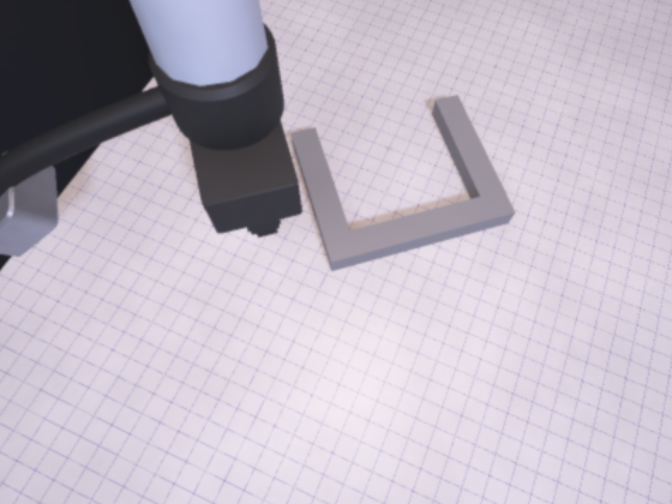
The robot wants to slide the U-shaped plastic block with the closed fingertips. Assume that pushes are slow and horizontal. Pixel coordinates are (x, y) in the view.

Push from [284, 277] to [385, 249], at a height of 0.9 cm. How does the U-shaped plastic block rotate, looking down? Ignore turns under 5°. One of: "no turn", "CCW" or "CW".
CCW
